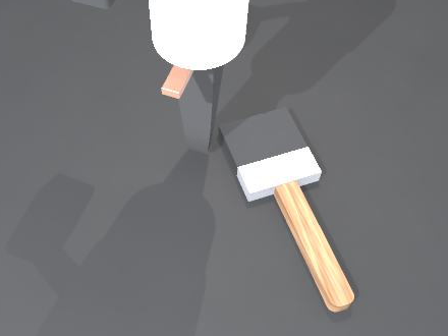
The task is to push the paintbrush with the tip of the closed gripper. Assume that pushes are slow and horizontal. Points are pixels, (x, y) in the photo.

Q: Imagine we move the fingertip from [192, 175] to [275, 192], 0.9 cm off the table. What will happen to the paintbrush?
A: It slides, and turns counterclockwise by about 15° (seen from above).

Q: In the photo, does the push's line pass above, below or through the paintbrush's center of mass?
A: Below it

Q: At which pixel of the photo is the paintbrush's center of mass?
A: [282, 182]

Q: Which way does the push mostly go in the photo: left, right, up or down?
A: right
